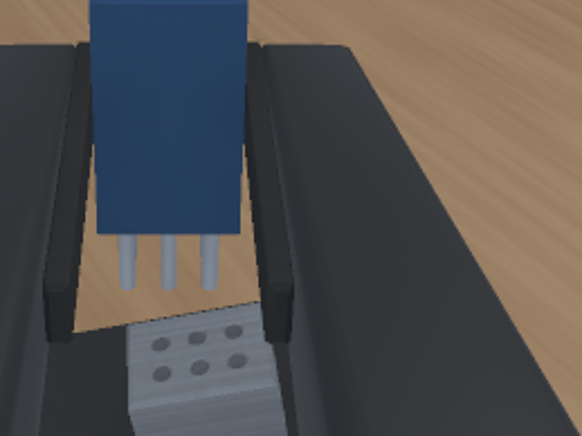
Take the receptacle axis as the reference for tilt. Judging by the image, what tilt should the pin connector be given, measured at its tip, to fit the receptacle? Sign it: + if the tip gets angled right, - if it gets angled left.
11°

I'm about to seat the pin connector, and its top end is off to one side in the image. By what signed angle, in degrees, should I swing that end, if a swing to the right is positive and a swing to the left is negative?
-11°

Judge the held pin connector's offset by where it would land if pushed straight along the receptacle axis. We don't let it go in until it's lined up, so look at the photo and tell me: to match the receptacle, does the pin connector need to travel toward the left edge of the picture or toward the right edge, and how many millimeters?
Toward the right edge, 1 mm

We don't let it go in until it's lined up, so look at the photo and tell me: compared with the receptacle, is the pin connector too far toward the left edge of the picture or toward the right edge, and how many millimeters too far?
Toward the left edge, 1 mm

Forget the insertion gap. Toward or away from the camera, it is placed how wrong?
Too much toward the camera

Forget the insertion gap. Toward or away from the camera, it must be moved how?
Away from the camera

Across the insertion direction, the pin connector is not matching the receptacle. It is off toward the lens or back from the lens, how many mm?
Toward the lens, 1 mm.
